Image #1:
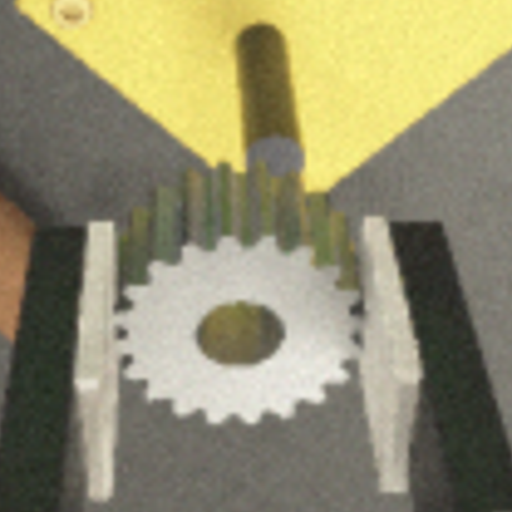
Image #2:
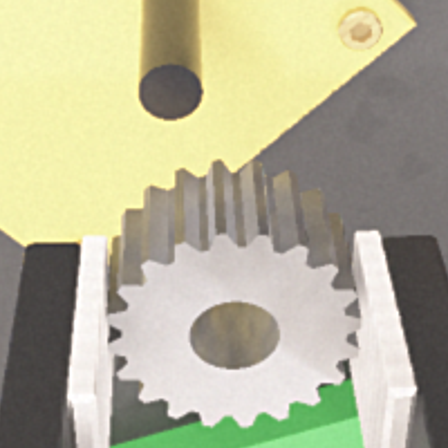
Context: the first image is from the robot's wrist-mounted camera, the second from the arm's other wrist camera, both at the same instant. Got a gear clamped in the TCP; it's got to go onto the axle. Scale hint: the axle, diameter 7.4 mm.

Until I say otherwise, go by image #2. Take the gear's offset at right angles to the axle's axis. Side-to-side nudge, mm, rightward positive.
-6 mm
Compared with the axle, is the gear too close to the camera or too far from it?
Too far
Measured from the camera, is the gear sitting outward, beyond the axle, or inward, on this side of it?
Outward
